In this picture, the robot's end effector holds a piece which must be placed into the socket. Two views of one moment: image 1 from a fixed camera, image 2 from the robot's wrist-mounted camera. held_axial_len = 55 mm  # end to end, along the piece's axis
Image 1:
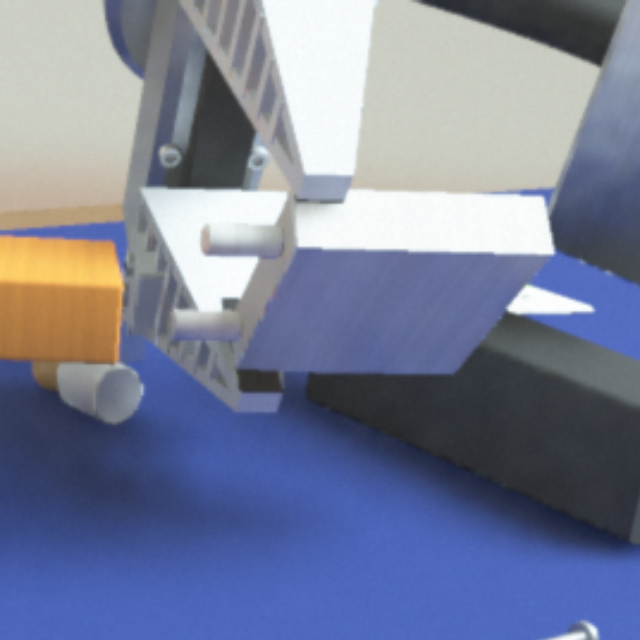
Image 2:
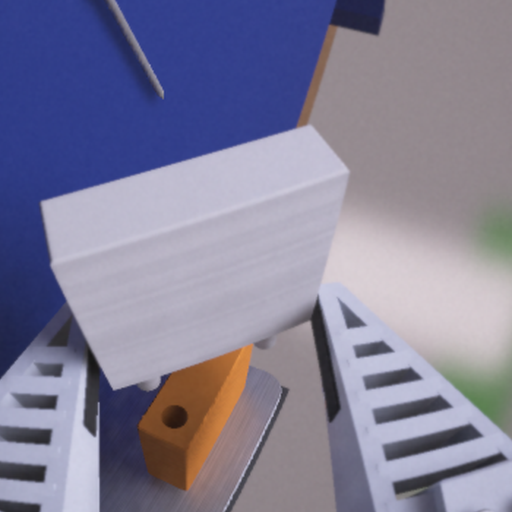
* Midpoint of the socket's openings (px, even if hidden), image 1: (115, 299)
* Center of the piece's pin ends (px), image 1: (185, 284)
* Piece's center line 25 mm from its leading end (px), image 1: (327, 287)
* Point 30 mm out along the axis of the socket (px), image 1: (292, 307)
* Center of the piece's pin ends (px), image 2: (207, 361)
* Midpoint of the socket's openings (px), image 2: (201, 372)
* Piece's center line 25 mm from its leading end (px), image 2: (203, 305)
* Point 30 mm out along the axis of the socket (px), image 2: (204, 299)
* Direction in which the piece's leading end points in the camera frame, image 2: [0.05, 0.74, 0.67]
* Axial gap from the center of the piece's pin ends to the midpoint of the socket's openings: 11.8 mm
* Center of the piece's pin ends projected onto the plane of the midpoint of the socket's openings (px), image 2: (205, 384)
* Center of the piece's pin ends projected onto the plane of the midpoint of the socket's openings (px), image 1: (116, 281)
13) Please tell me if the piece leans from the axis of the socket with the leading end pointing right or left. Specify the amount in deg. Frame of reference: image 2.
3° right
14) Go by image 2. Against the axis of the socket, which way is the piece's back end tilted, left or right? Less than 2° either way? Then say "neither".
Left
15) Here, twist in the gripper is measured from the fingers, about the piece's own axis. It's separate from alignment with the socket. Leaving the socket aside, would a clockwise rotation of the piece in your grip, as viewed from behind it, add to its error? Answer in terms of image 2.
No
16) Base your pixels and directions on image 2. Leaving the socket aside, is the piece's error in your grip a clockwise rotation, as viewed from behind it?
No
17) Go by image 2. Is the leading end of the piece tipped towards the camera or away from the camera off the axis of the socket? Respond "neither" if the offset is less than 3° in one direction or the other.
Away
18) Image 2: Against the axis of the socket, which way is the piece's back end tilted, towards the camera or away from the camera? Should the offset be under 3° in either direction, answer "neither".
Towards
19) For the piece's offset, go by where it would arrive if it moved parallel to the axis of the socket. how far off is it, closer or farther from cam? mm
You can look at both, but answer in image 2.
closer, 3.4 mm
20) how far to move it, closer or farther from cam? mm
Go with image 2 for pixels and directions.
farther, 3.4 mm
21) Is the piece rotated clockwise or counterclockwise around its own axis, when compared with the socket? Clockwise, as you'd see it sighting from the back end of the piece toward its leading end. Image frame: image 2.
Clockwise
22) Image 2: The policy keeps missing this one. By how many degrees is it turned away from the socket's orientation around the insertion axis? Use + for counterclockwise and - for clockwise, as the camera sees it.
-43°
